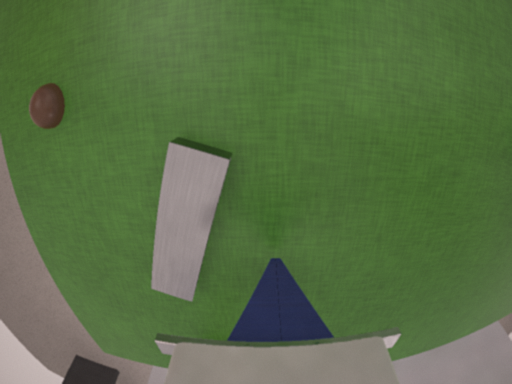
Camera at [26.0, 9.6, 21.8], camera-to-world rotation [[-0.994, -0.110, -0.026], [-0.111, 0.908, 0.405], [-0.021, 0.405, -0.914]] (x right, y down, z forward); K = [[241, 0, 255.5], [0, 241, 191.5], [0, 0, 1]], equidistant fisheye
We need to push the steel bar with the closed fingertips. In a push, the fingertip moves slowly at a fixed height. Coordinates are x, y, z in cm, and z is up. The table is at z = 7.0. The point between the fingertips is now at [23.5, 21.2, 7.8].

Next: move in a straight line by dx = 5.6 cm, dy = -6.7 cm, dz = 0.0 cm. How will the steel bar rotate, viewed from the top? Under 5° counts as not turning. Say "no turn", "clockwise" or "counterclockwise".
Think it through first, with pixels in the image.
The push goes from [275, 259] to [201, 166].
In the image, it goes mostly up.
The center of mass is at [183, 232].
The push's line passes right of the center of mass.
Pushing up, right of the center of mass, turns it counterclockwise.
Answer: counterclockwise
